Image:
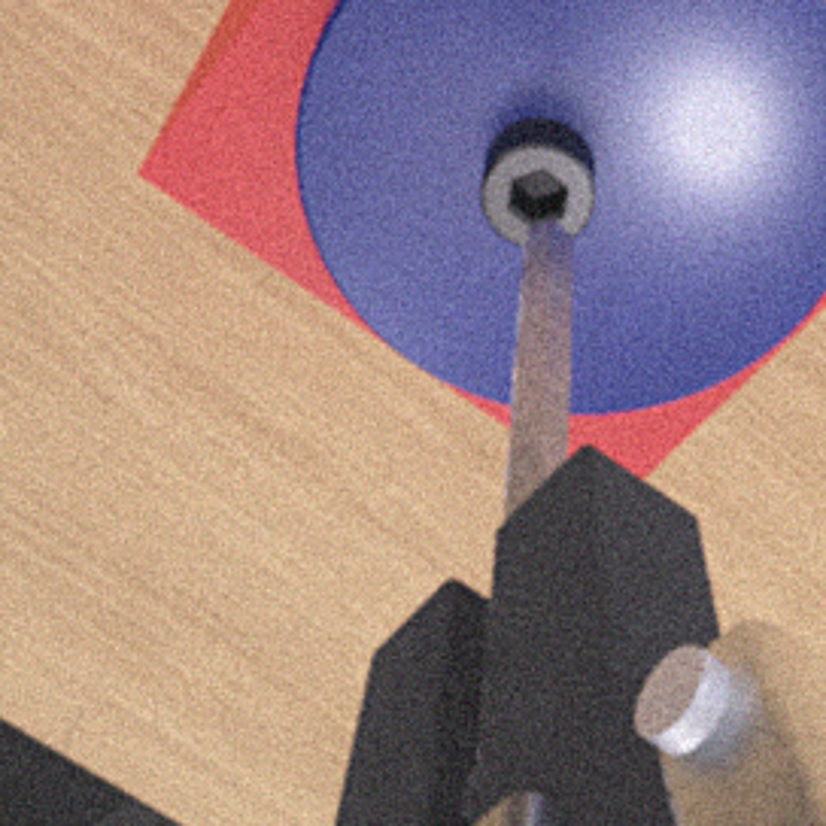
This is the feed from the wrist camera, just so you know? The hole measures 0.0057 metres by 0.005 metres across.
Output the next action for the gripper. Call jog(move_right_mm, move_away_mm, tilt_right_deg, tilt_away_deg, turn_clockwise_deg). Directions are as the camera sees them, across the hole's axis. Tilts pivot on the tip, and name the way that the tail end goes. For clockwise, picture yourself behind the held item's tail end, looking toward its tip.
jog(-1.3, 3.5, 0, 0, 0)
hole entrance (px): x=537, y=199
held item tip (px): x=548, y=243
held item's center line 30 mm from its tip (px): x=539, y=418
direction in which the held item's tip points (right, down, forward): [0.01, -0.59, 0.81]
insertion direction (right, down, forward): [0.01, -0.59, 0.81]
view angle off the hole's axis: 26°
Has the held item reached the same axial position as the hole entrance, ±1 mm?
no
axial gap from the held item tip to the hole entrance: 16.6 mm
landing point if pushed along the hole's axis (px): x=552, y=168
